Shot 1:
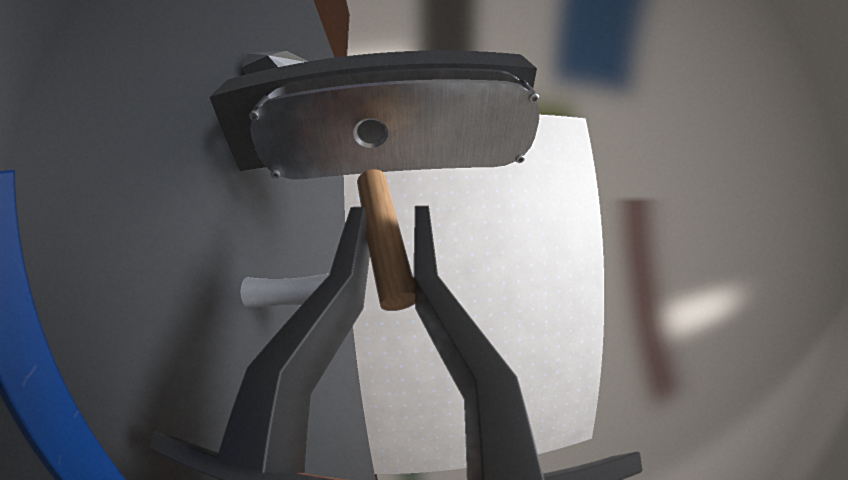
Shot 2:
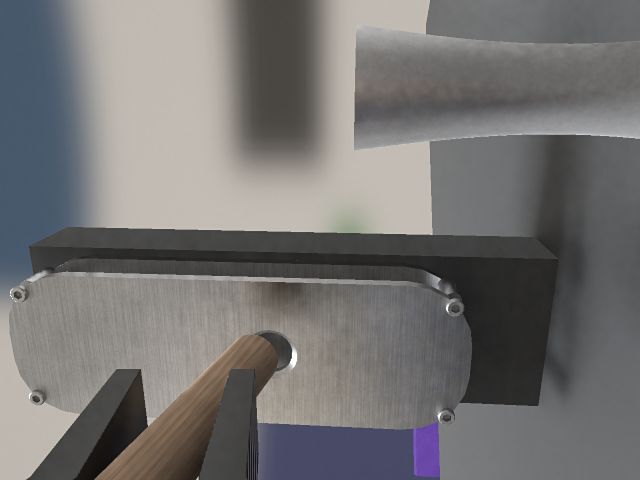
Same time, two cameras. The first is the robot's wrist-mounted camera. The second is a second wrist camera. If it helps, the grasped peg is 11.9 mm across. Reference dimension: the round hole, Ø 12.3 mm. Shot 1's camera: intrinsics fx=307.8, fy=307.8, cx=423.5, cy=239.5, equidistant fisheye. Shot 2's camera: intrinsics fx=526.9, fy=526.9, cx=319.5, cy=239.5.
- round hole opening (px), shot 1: [370, 133]
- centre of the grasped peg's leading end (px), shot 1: [371, 180]
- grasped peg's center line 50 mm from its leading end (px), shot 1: [396, 291]
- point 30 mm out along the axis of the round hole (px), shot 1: [366, 176]
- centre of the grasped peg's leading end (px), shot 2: [253, 358]
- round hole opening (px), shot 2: [270, 354]
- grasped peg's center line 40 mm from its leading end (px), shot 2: [164, 461]
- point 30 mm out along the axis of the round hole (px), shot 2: [247, 420]
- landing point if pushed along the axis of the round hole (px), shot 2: [268, 321]
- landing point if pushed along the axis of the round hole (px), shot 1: [373, 152]
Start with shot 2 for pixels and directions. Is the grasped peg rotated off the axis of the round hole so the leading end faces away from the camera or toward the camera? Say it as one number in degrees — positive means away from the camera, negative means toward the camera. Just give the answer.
0.4
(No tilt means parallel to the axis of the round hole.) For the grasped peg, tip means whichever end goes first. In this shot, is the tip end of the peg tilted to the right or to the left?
It's tilted to the right.
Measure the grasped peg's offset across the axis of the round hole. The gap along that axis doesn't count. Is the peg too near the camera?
Yes
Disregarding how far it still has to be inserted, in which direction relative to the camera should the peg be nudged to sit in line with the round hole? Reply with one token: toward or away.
away
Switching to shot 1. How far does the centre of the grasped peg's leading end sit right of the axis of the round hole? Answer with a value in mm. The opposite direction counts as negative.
2.0
